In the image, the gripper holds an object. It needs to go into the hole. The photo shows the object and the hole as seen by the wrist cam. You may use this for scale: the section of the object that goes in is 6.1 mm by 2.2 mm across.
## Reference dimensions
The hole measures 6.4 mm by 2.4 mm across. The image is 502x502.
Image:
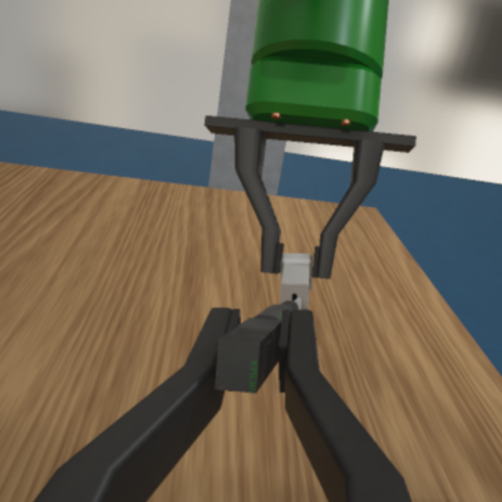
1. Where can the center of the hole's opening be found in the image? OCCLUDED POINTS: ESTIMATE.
[294, 299]
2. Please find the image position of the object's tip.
[299, 303]
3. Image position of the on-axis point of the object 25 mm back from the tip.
[289, 313]
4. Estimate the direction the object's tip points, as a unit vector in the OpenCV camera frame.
[0.12, 0.09, 0.99]
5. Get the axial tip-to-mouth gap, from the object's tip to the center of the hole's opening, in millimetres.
2
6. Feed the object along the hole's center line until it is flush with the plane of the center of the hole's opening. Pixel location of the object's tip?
[299, 300]
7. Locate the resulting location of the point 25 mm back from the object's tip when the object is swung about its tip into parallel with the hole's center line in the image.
[296, 342]
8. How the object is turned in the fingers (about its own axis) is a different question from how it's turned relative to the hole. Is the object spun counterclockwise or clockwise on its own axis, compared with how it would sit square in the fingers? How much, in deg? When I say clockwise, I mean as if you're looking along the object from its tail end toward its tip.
Unclear from this view: somewhere between 25 deg clockwise and 3 deg counterclockwise. A closer look or another angle would help.
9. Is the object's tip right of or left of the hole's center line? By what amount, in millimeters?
2 mm right
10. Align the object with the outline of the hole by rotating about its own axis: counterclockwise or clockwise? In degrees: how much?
Hard to tell from this view: somewhere between 8 deg clockwise and 21 deg counterclockwise. A closer look or another angle would help.
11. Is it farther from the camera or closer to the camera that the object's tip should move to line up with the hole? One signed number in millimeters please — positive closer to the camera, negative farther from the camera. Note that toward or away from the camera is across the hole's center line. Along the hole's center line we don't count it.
+1
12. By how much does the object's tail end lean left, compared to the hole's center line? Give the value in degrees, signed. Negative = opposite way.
+9
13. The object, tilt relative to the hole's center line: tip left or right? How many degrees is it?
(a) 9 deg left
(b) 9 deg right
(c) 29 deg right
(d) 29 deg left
b
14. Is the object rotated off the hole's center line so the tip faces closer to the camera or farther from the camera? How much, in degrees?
29 deg farther
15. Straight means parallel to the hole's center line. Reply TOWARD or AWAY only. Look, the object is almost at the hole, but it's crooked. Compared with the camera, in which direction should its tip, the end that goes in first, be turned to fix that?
TOWARD
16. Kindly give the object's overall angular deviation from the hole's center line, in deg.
30
